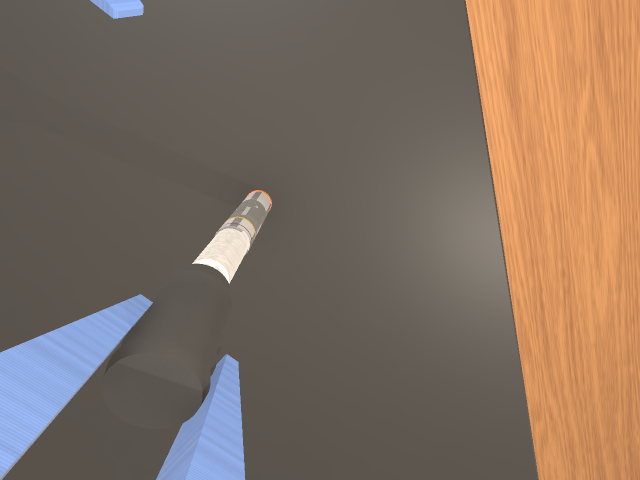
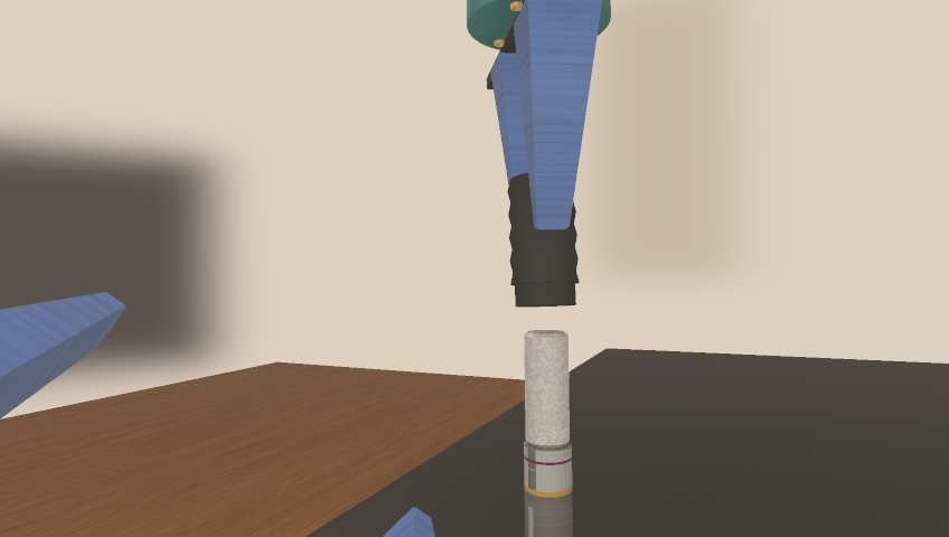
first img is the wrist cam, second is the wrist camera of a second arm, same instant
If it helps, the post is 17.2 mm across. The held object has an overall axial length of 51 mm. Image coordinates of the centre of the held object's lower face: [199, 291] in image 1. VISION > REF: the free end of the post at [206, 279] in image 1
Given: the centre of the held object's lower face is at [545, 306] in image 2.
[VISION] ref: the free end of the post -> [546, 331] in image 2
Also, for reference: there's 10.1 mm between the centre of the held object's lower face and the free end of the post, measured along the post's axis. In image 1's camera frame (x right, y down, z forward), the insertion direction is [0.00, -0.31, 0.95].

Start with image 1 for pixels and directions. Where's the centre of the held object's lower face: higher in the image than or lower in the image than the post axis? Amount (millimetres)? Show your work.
Leading end at [199, 291], post at [206, 279]
Gap along the axis ≈ 10.1 mm
Pushed straight on, it lands at [206, 279]
Its miss has a component of 0.0 px up in the image
Scale that way ≈ 2.27 px/mm
Offset = 0.0 / 2.27 = 0.0 mm
=> 0.0 mm
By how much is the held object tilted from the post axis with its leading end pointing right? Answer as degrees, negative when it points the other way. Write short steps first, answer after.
Leading end at [199, 291]
50 mm back along its center line: [154, 390]
If it were straight, that would be at [138, 381]
The difference has a component of 13.4 px right
At about 3.91 px/mm, that's 13.4 / 3.91 = 3.4 mm
Its back end leans asin(3.4 / 50) = 4° that way, so its leading end points left
=> -4
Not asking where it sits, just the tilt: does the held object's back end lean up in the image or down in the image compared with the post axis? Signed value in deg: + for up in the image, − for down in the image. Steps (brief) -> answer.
Leading end at [199, 291]
50 mm back along its center line: [154, 390]
If it were straight, that would be at [138, 381]
The difference has a component of 9.6 px down in the image
At about 3.29 px/mm, that's 9.6 / 3.29 = 2.9 mm
Its back end leans asin(2.9 / 50) = 3° that way, so its leading end points up in the image
=> -3
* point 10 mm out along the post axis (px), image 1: [199, 291]
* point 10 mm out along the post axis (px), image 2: [545, 306]
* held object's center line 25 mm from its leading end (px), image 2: [543, 243]
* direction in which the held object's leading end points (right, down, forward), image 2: [0.03, 0.99, -0.10]
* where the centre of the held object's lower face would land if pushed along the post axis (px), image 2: [545, 331]
